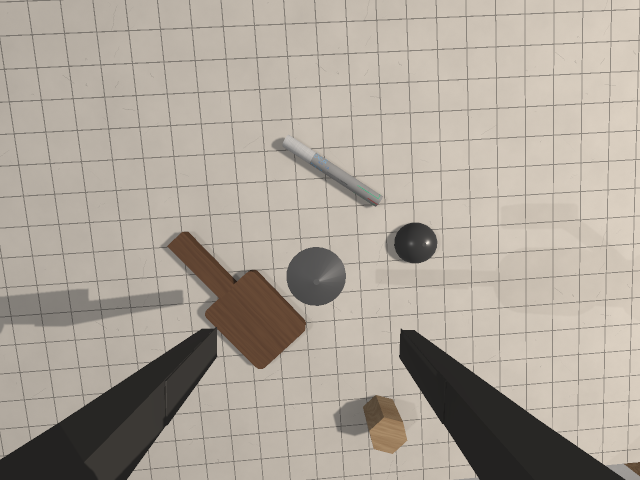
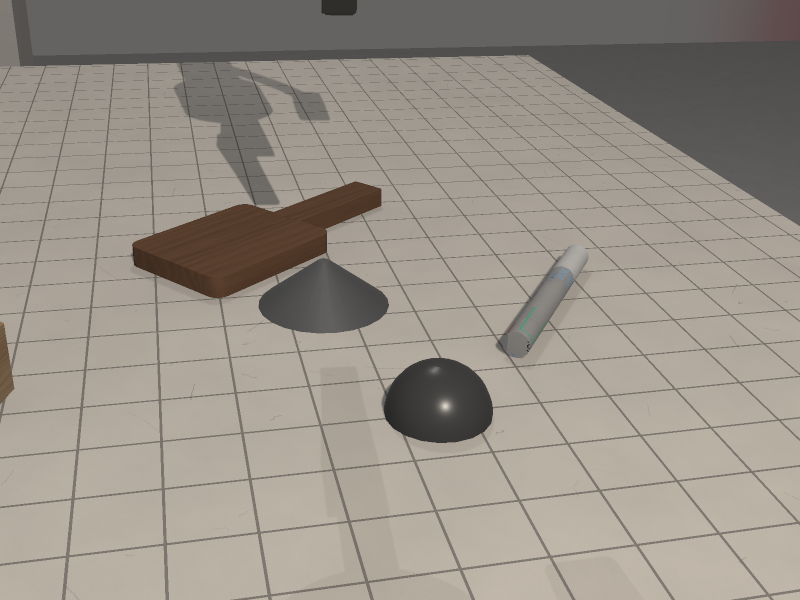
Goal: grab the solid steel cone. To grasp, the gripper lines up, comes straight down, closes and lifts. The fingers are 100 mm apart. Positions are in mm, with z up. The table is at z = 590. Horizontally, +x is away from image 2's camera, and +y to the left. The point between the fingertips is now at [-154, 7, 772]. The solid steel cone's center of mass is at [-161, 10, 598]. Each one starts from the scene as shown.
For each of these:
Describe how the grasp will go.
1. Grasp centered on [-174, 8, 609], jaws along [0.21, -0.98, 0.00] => It slips out of the fingers as they lift.
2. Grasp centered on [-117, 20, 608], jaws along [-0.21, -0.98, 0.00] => The fingers miss it, and close on air.
